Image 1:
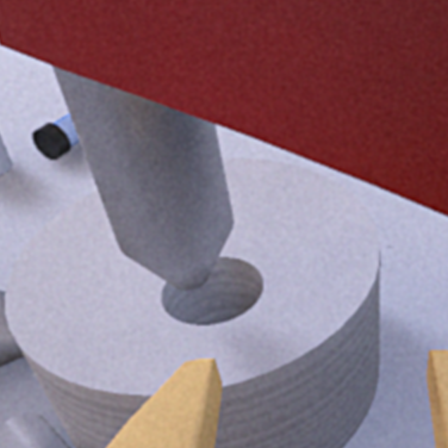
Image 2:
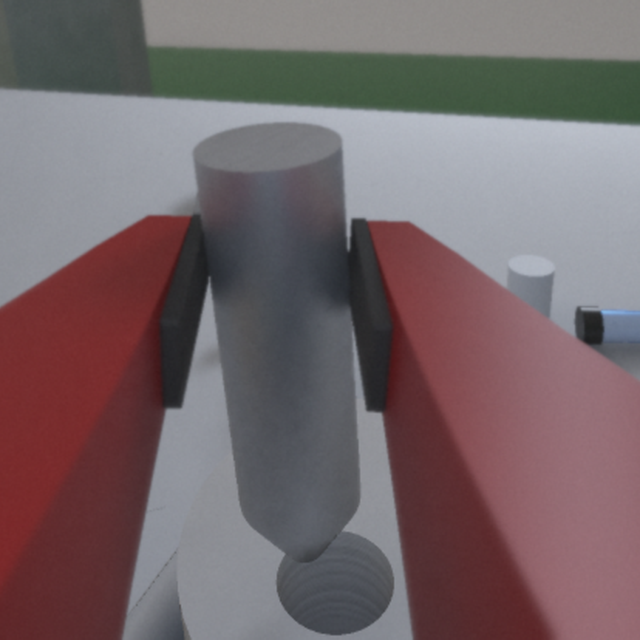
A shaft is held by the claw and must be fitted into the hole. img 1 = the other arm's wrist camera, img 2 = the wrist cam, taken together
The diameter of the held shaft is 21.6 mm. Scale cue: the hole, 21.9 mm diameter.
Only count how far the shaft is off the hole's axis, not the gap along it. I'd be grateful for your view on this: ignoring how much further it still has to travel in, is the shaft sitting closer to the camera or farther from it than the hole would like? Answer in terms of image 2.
farther
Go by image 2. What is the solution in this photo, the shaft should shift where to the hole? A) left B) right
B
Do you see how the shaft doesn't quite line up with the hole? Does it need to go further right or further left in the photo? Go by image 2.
It needs to go further right.
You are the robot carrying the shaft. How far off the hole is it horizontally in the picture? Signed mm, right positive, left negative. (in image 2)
-5.2 mm
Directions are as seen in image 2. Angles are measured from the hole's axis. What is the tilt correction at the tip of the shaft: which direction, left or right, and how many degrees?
Left, 2°
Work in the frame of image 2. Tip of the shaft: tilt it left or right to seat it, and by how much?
Left by 2°
